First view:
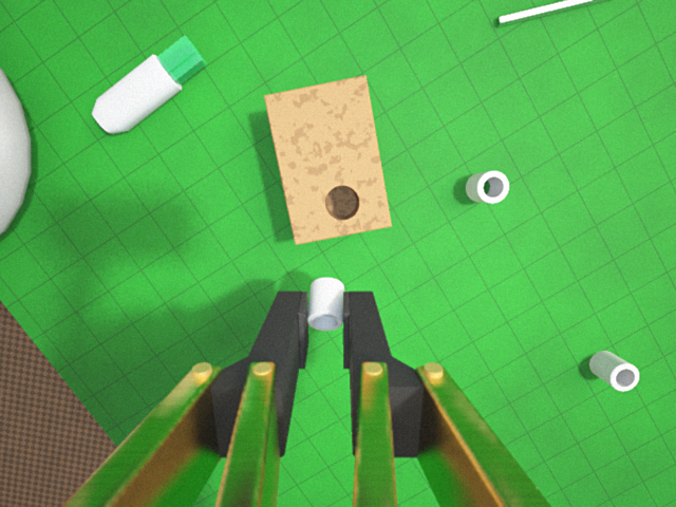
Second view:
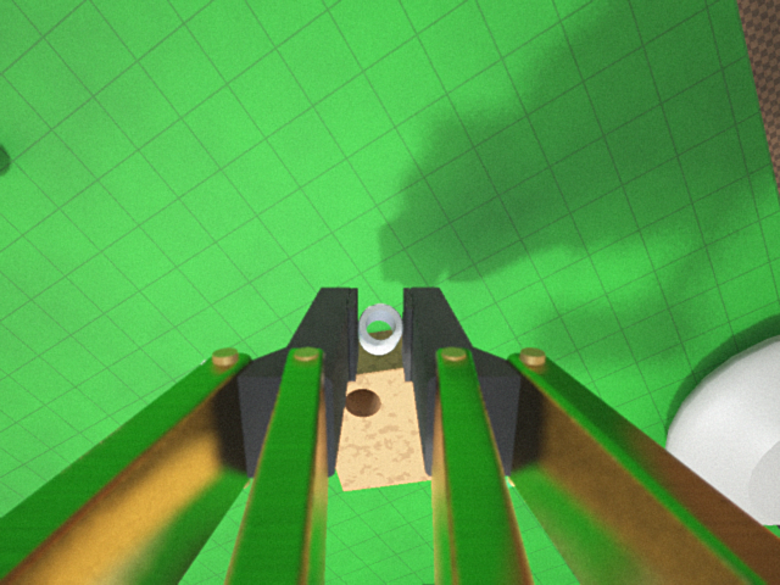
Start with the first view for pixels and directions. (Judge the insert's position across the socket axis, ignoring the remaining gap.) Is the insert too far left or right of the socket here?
left

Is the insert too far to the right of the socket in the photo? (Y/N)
N

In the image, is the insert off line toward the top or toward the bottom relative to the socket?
Toward the bottom

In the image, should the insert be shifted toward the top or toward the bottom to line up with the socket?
Toward the top

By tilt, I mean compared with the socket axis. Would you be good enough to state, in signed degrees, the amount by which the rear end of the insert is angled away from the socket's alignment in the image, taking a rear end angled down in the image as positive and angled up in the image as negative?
+42°

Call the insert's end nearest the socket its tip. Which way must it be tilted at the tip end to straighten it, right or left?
left

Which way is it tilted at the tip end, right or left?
right

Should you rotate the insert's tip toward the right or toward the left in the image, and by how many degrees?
Toward the left, 3°
